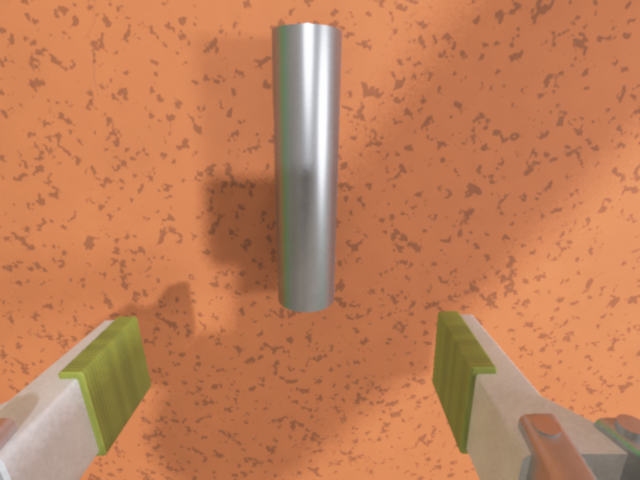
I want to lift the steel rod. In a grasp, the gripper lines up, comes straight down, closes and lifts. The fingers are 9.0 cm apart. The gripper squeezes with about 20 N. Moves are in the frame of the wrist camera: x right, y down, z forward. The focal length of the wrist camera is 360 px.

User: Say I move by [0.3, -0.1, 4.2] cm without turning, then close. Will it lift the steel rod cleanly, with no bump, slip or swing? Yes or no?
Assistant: No

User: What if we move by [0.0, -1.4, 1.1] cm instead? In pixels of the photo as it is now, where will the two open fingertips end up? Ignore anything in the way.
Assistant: [161, 301] and [423, 296]

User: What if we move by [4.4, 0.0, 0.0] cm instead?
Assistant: [285, 352] and [577, 348]

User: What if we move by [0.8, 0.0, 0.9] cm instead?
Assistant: [182, 343] and [450, 340]

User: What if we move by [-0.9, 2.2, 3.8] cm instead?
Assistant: [166, 377] and [382, 375]

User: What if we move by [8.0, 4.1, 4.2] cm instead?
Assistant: [378, 418] and [592, 416]

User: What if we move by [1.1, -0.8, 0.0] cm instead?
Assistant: [179, 325] and [469, 321]
